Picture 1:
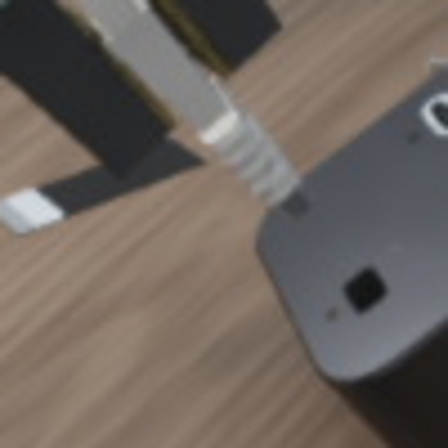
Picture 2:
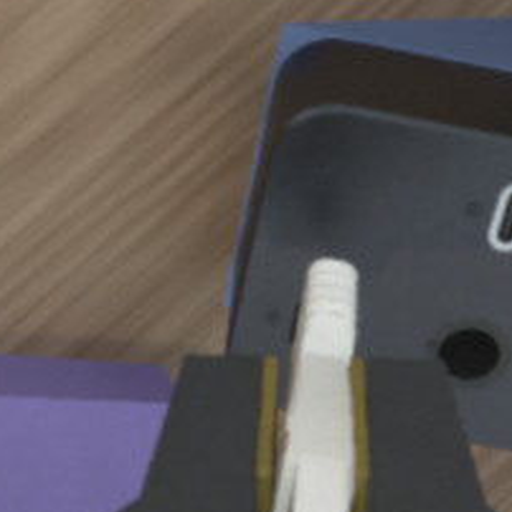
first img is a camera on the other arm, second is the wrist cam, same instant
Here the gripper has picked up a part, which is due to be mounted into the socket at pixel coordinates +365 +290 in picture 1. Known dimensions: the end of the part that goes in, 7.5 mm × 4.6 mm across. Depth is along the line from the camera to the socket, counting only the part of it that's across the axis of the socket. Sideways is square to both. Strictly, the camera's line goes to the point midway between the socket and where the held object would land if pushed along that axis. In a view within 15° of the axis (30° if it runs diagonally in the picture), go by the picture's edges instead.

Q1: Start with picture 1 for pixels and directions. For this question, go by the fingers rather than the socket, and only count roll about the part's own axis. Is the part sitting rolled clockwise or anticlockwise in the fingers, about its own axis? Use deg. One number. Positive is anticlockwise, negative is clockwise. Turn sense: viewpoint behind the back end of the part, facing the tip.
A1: -9
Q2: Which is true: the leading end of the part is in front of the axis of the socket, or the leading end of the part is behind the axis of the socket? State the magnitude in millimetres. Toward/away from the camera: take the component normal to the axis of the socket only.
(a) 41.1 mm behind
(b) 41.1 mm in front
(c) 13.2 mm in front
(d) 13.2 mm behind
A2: d
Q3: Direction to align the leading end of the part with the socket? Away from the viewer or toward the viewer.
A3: Toward
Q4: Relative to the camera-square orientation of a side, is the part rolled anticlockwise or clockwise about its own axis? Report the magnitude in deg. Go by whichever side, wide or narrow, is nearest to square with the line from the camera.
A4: Hard to tell from this view: somewhere between 29° clockwise and 4° anticlockwise. I'd look again from closer, or from another side.
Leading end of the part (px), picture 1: (296, 203)
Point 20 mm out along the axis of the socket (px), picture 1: (282, 194)
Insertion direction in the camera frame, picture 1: [0.49, 0.65, 0.59]
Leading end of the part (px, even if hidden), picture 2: (325, 288)
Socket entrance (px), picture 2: (311, 325)
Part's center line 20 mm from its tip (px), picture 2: (319, 385)
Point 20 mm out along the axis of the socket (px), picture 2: (309, 419)
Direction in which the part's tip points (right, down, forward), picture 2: [0.07, -0.36, 0.93]
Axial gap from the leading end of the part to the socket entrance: 9.7 mm
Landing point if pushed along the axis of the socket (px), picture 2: (325, 248)
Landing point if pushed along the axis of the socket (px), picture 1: (334, 247)
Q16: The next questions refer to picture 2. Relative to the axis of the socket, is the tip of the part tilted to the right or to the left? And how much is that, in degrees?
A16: 2° right
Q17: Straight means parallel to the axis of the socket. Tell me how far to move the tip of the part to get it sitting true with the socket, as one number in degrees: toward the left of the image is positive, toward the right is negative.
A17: 2°
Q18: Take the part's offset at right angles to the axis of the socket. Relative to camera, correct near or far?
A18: Far
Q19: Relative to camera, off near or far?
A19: Near
